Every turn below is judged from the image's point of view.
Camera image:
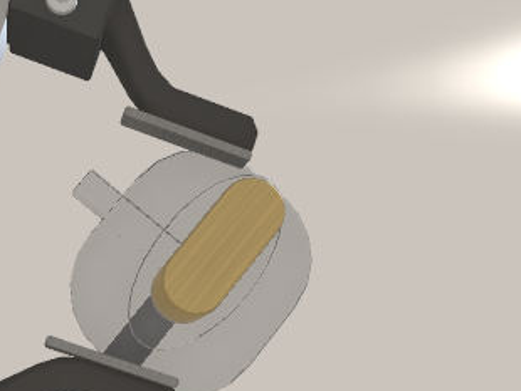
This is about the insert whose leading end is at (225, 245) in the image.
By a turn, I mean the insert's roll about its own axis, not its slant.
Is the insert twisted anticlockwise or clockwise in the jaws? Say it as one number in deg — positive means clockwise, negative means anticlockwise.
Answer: 21
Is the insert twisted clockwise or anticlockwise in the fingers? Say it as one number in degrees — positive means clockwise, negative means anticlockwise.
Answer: 21
